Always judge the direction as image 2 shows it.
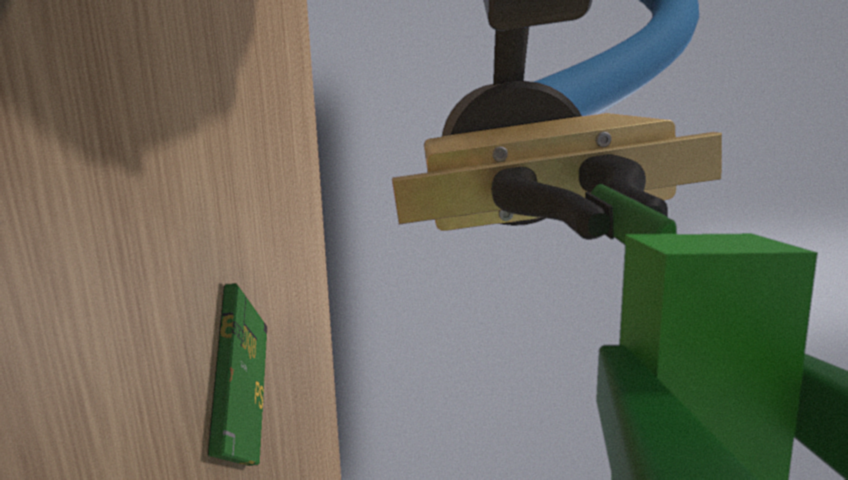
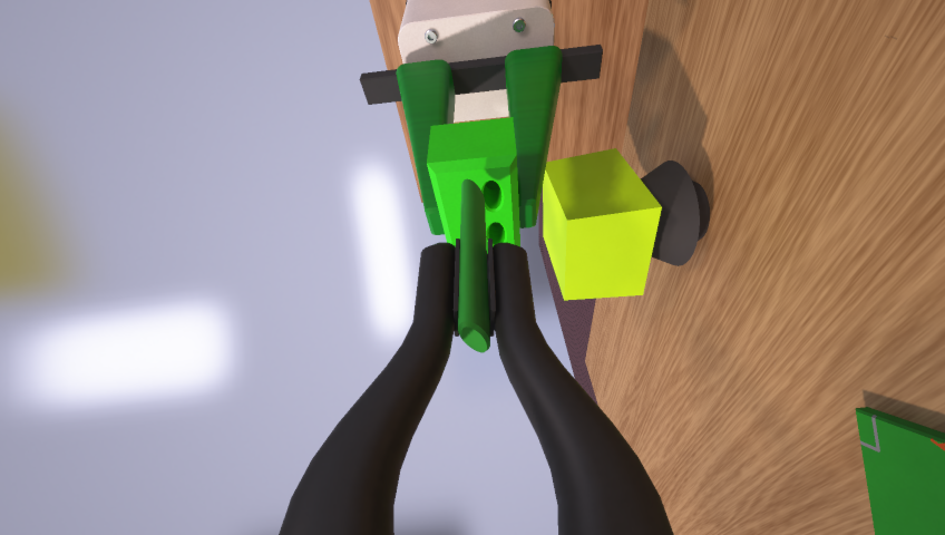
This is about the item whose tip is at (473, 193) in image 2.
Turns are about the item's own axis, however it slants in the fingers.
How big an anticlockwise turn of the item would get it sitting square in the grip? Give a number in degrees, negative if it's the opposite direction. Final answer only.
-22
